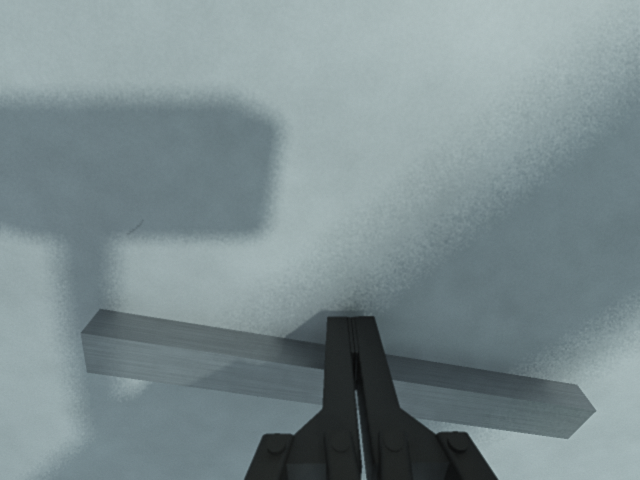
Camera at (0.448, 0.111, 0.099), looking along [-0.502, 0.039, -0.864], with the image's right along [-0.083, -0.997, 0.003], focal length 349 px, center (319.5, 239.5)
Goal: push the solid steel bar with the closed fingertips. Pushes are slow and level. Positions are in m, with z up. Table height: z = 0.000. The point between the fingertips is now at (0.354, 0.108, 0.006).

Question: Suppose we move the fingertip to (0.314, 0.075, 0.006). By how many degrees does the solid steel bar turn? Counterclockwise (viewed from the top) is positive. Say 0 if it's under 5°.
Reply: -8
